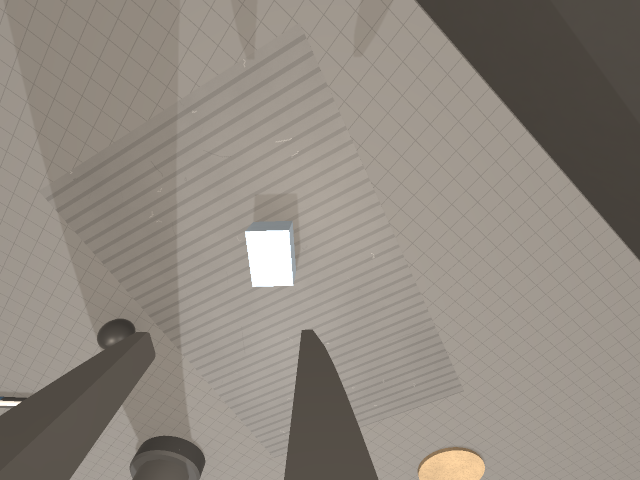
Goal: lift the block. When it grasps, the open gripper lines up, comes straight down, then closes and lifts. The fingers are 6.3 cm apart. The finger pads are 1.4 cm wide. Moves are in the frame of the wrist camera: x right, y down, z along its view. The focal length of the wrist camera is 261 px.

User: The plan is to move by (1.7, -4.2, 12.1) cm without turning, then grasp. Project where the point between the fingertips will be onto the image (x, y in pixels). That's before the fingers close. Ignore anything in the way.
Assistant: (295, 241)

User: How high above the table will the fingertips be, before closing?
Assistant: 1.7 cm

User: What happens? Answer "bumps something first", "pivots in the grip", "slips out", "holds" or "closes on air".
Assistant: bumps something first
